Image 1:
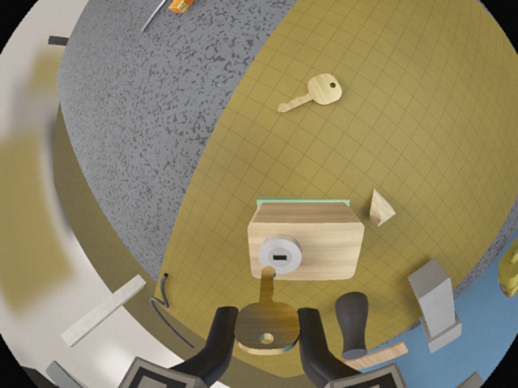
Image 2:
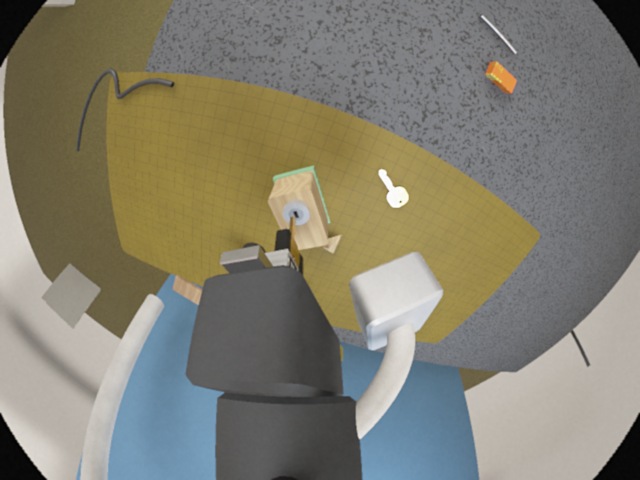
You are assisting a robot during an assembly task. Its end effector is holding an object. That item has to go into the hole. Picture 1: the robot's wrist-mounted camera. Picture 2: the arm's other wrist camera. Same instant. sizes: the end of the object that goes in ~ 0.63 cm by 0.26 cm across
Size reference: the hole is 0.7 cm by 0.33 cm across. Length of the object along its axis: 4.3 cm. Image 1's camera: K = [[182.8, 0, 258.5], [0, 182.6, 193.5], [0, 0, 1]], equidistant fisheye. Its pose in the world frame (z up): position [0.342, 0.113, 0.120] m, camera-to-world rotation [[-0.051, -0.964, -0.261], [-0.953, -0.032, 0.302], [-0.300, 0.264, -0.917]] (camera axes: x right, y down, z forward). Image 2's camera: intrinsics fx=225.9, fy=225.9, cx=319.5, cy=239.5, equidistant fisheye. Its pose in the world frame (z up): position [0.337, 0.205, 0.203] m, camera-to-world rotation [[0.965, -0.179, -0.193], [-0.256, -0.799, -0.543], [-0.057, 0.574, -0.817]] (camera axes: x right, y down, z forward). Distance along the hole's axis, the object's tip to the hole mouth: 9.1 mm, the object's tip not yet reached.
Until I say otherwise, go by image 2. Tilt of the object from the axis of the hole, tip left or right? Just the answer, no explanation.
left
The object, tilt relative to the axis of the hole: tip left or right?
left
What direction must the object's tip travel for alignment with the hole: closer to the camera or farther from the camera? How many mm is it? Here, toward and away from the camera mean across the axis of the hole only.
3.9 mm farther
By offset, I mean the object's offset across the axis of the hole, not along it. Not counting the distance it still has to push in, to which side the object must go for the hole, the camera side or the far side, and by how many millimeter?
To the far side, 3.9 mm.
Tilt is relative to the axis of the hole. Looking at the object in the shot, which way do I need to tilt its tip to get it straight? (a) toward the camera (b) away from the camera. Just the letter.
b
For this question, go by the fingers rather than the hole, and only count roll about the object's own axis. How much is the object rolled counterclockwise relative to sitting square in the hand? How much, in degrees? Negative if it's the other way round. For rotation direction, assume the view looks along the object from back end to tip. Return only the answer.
3.5
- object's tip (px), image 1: [268, 267]
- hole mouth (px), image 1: [279, 257]
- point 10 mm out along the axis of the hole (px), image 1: [278, 269]
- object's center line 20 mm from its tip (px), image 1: [268, 298]
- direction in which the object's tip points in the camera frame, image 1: [0.06, -0.23, 0.97]
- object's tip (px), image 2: [293, 217]
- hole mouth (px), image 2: [296, 214]
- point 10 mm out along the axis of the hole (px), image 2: [294, 222]
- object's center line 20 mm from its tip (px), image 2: [292, 236]
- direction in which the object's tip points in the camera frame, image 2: [-0.04, -0.75, 0.67]
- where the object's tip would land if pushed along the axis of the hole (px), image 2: [294, 210]
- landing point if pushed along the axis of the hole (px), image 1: [271, 256]
